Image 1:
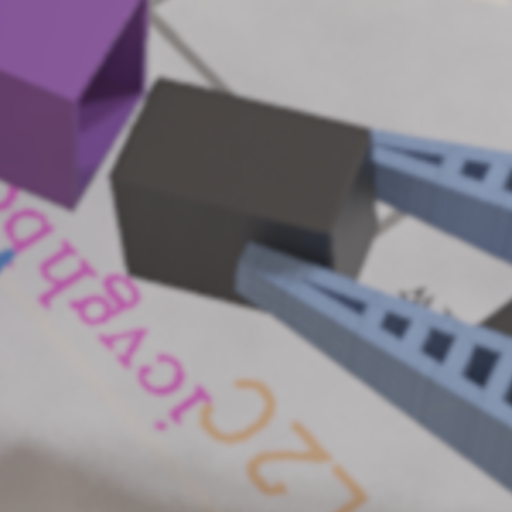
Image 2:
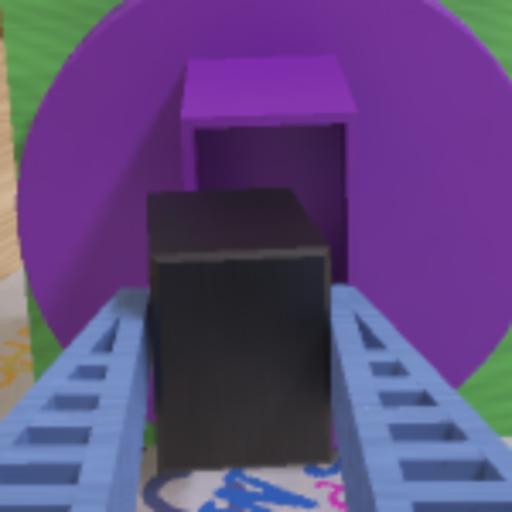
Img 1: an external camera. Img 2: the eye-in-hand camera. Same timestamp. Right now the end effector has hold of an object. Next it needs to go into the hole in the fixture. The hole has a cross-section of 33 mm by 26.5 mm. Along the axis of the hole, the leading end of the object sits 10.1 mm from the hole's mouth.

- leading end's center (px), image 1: (138, 175)
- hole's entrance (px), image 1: (112, 95)
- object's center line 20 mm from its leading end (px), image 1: (242, 202)
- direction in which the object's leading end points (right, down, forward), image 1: [-0.94, -0.22, 0.24]
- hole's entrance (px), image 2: (271, 216)
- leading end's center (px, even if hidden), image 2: (219, 277)
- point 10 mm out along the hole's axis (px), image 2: (273, 237)
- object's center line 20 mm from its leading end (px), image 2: (230, 313)
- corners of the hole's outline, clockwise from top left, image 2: (192, 128), (346, 123), (348, 300), (200, 304)
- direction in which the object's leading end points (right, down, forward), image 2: [-0.06, -0.13, 0.99]
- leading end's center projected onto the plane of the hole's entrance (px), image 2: (220, 253)
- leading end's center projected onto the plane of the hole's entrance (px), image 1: (88, 154)
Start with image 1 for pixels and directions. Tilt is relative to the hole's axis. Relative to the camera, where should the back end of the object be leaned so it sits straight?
Away from the camera
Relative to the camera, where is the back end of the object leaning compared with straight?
Toward the camera
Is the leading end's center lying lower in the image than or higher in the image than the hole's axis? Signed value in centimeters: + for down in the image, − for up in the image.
1.14
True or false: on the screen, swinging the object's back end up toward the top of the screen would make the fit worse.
True
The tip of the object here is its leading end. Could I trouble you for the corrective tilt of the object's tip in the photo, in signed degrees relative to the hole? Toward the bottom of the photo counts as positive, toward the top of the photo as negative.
-8°
